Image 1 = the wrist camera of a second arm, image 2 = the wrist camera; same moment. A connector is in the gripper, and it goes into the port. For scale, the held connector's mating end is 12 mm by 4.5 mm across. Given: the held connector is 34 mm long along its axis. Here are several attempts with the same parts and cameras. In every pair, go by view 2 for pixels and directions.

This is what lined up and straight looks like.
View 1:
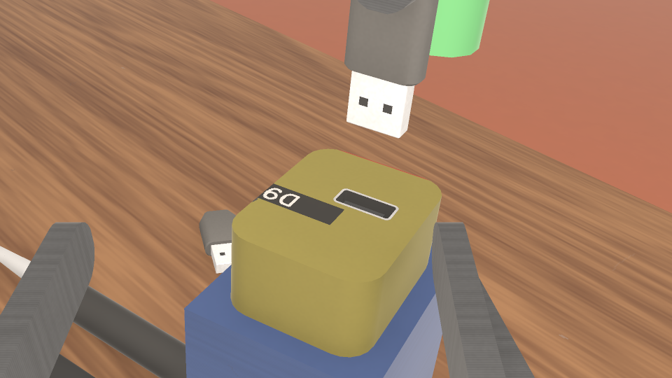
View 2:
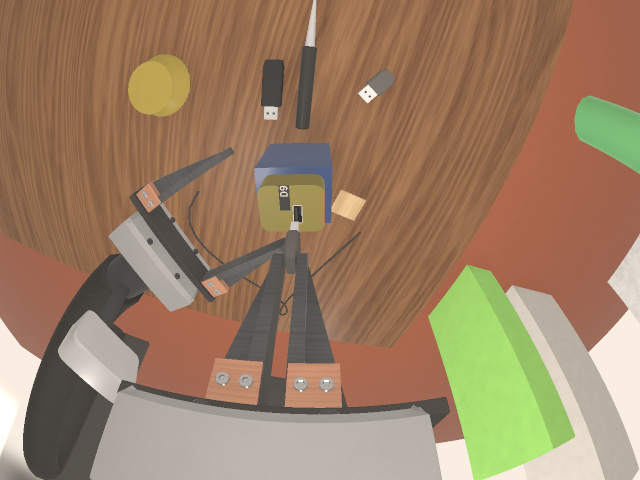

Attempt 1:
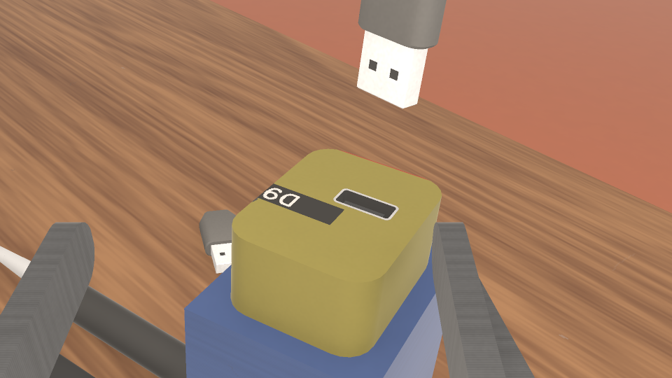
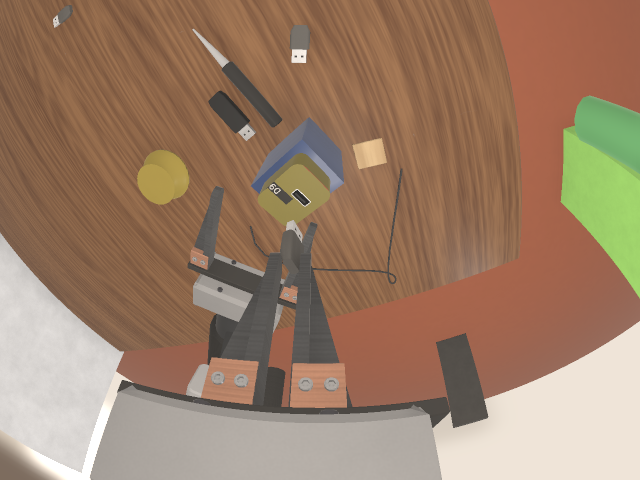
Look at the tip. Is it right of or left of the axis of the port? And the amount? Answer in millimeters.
0.3 mm left
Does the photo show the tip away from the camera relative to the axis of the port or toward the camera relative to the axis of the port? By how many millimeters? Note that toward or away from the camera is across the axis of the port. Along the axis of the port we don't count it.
4.8 mm away
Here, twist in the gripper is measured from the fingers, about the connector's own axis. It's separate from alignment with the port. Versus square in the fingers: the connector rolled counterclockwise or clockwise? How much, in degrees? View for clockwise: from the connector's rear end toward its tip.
24° counterclockwise
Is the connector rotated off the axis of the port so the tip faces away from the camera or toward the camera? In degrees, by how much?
3° away
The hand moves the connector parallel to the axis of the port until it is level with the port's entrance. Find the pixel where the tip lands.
(299, 203)
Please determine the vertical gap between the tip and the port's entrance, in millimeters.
28.5

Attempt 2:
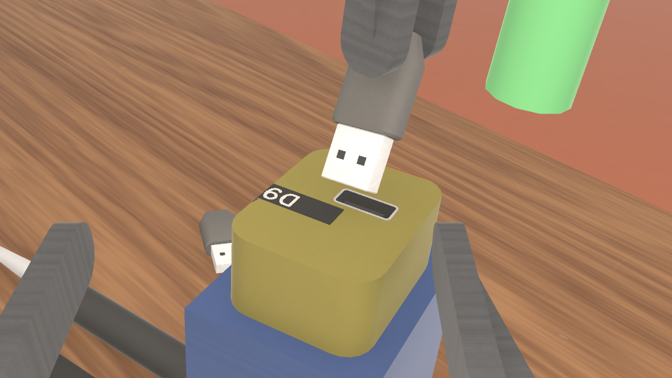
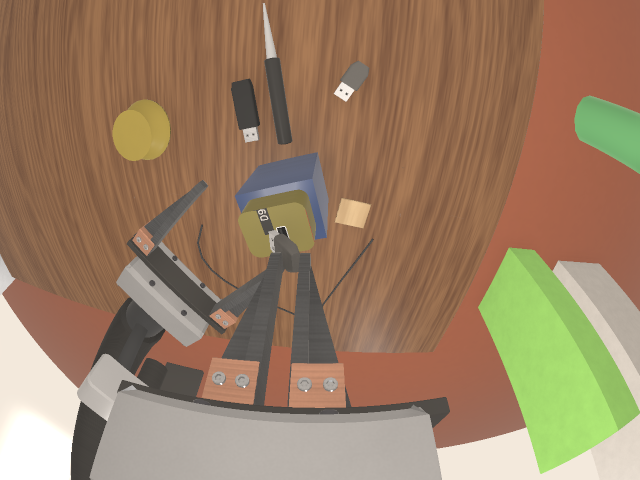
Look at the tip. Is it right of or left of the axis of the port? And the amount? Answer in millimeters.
5.6 mm left
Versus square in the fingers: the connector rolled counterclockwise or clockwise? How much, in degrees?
2° counterclockwise
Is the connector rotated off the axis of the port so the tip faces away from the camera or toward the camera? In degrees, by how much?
20° away
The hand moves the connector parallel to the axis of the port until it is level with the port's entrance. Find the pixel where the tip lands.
(274, 234)
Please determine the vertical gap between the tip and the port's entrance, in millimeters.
6.6
